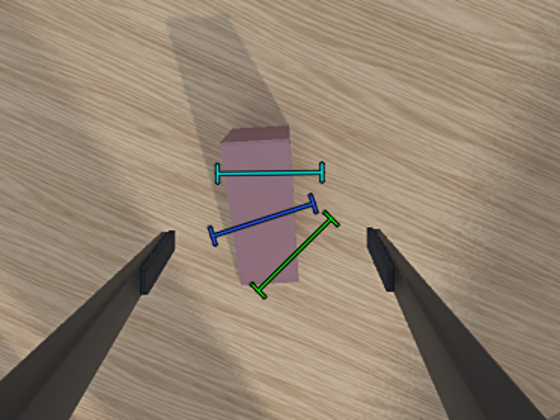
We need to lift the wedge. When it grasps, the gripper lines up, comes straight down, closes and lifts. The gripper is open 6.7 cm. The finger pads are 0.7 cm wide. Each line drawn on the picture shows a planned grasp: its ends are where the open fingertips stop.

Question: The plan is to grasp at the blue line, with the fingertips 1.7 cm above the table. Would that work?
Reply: Yes
